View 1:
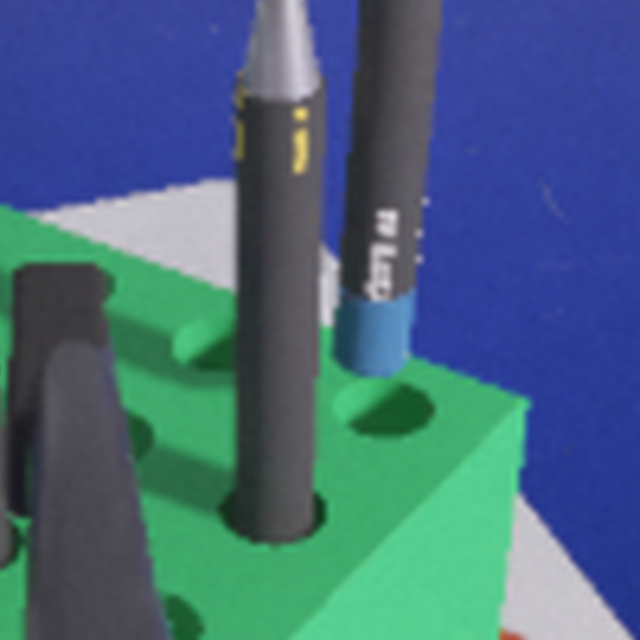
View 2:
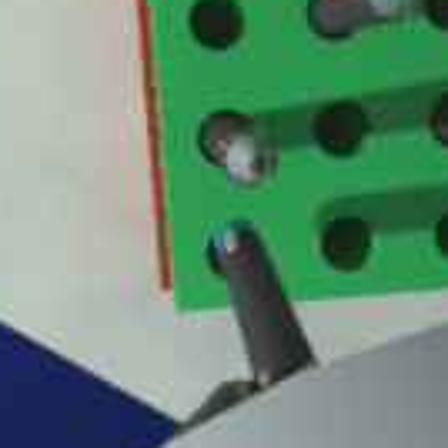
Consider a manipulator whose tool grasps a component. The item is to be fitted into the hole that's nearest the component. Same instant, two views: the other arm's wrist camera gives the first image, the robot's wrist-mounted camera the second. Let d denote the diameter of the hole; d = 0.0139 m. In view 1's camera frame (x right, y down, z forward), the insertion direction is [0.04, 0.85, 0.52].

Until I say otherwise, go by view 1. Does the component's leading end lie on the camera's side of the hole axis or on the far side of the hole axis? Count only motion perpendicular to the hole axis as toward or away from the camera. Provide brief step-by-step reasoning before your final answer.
Leading end at (368, 363), hole at (384, 407)
Gap along the axis ≈ 10.2 mm
Pushed straight in, it lands at (364, 426)
Its miss has a component of 19.5 px towards the camera
Scale that way ≈ 4.34 px/mm
Offset = 19.5 / 4.34 = 4.5 mm
Answer: Camera's side
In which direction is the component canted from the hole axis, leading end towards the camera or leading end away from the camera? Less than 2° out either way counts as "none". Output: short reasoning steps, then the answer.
If it were straight, the component would be seen about 56° from end-on
It's seen about 60° from end-on
Its tail end leans 60 - 56 = 4° away from the camera, so its leading end points towards the camera
Answer: Towards
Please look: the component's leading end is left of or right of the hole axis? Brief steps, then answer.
Leading end at (368, 363), hole at (384, 407)
Gap along the axis ≈ 10.2 mm
Pushed straight in, it lands at (364, 426)
Its miss has a component of 18.3 px left
Scale that way ≈ 7.4 px/mm
Offset = 18.3 / 7.4 = 2.5 mm
Answer: Left
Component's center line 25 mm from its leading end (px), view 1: (384, 190)
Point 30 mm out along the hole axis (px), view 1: (394, 216)
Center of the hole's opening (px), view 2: (235, 253)
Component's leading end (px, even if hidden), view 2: (237, 238)
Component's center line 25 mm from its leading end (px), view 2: (247, 267)
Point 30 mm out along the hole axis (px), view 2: (246, 276)
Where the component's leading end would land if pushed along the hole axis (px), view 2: (233, 232)
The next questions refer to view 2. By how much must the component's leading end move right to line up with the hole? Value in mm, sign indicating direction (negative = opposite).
0.4
